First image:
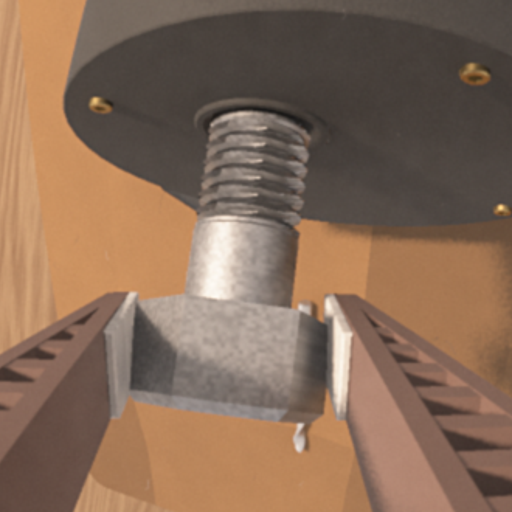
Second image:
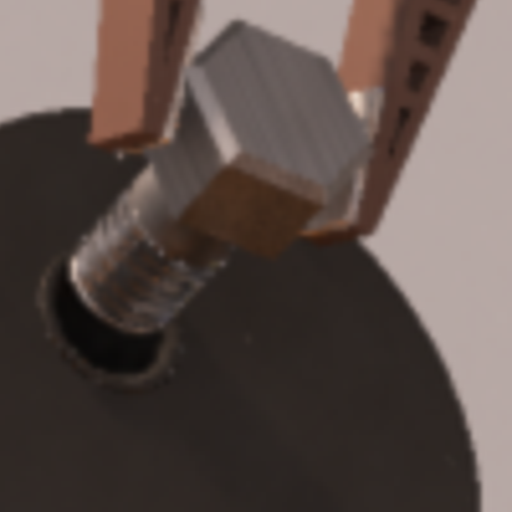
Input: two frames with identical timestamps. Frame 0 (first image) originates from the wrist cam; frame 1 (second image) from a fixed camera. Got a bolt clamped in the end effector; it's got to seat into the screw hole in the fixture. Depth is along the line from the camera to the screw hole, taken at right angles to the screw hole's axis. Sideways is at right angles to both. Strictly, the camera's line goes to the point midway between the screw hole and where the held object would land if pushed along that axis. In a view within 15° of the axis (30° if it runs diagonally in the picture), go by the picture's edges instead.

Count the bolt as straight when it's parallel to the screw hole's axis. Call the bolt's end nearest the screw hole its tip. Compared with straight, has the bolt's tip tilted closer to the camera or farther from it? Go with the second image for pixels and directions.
Closer to the camera.

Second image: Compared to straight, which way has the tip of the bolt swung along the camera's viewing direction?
Toward the camera

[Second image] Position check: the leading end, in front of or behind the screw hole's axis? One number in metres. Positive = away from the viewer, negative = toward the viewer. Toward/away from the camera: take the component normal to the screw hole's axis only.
+0.004

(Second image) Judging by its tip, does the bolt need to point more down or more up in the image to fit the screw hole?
up

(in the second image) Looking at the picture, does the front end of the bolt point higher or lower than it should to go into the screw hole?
lower
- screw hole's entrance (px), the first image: (261, 132)
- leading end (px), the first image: (260, 132)
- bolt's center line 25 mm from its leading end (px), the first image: (243, 257)
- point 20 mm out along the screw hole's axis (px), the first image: (250, 228)
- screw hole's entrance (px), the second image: (114, 316)
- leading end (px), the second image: (120, 285)
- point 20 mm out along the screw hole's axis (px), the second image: (176, 255)
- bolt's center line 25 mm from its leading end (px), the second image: (196, 202)
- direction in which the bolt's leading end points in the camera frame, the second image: [-0.54, 0.62, 0.57]
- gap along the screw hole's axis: 0.002 m
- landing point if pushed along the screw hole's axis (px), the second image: (114, 291)
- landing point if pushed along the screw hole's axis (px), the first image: (261, 122)
